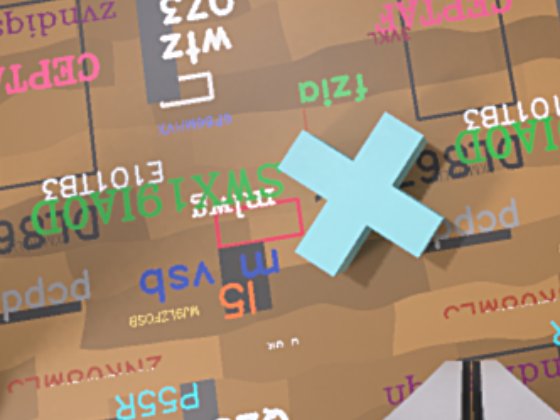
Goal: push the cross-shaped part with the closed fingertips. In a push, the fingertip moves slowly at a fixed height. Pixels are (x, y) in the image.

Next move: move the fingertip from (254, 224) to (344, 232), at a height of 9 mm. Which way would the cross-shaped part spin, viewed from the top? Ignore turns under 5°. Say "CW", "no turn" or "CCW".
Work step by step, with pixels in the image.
In the image, it goes mostly right.
The center of mass is at (364, 193).
The push's line passes below the center of mass.
Pushing right, below the center of mass, turns it counterclockwise.
Answer: CCW
